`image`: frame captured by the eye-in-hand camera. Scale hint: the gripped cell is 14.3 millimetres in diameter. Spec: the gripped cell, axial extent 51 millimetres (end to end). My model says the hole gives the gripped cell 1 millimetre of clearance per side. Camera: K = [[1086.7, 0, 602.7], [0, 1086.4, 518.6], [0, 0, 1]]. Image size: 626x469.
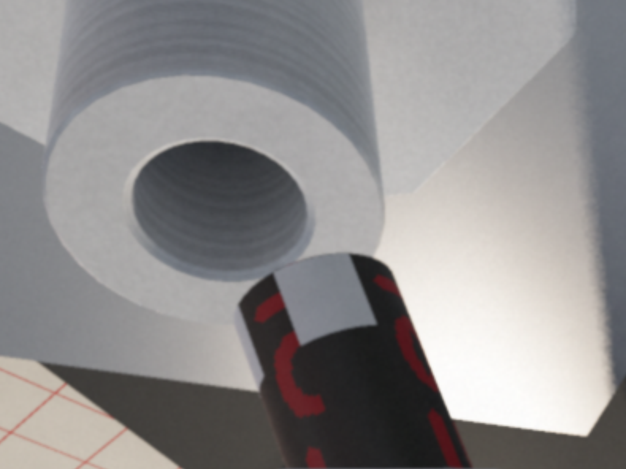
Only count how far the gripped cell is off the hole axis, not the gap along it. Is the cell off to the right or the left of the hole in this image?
The right
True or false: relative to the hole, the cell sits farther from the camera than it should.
False
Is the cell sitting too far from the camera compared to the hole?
No
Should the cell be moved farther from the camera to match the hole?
Yes
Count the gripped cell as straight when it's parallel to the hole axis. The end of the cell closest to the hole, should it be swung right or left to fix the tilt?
It should be swung right.
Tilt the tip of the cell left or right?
Right
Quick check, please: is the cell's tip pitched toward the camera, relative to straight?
Yes
